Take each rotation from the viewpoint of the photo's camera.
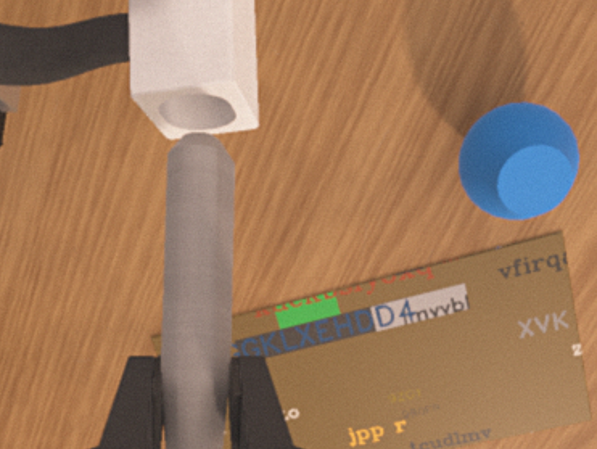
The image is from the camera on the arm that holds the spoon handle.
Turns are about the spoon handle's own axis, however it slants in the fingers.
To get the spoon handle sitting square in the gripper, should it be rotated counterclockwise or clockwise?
clockwise
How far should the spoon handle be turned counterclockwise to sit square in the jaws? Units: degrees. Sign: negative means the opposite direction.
-26
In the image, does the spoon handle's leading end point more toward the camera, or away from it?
away
